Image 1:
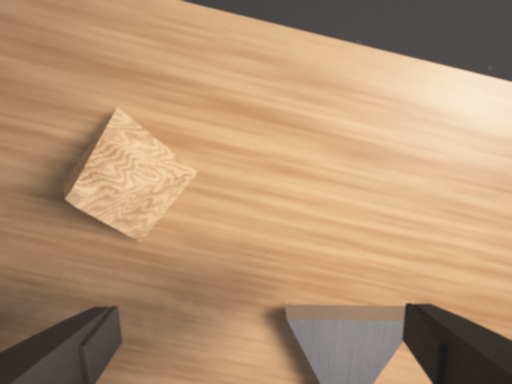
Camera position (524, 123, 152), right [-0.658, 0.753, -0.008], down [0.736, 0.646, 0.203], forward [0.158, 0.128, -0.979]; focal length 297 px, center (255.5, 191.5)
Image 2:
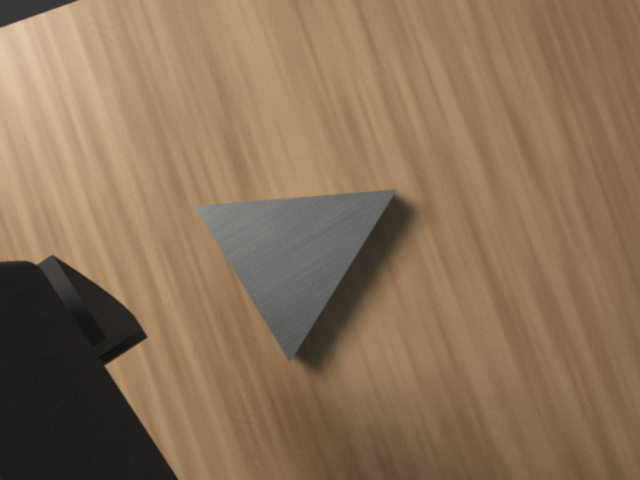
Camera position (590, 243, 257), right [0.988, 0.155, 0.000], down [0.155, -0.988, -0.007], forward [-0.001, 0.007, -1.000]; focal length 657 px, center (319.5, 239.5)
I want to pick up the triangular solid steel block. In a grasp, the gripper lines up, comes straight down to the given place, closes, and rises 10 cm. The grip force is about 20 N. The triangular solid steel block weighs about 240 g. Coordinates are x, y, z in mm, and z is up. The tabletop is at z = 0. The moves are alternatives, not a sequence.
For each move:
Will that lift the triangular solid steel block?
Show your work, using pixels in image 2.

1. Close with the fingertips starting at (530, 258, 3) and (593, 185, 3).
Open fingertips: (171, 179) and (303, 394)
Their height above the table: 3 mm
Way in: clear.
The fingers overlap it by 10 mm from their tips.
Width at the pads: 67 mm
Once gripped, the pads press on it head-on.
Weight: about 240 g
Center of mass: (294, 252), 22 mm horizontally from the middle of where it's gripped
The pads can hold that.
Answer: Yes

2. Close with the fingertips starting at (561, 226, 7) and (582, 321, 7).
Open fingertips: (236, 275) and (329, 38)
Their height above the table: 7 mm
Way in: a finger hits the triangular solid steel block at (248, 287).
Answer: No
